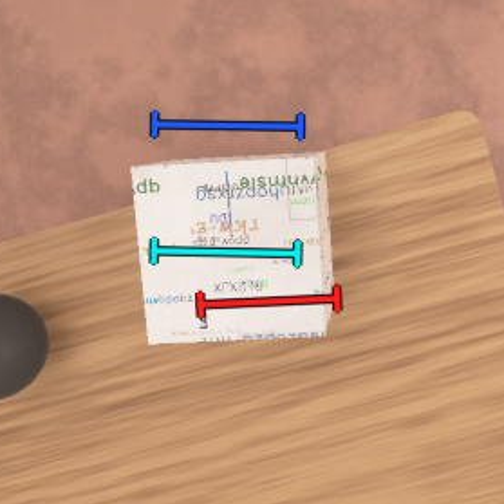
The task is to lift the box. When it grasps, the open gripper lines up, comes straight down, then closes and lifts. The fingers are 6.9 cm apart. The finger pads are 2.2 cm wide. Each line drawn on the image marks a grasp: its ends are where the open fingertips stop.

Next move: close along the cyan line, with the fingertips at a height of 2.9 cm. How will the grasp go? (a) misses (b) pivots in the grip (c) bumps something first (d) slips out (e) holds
c
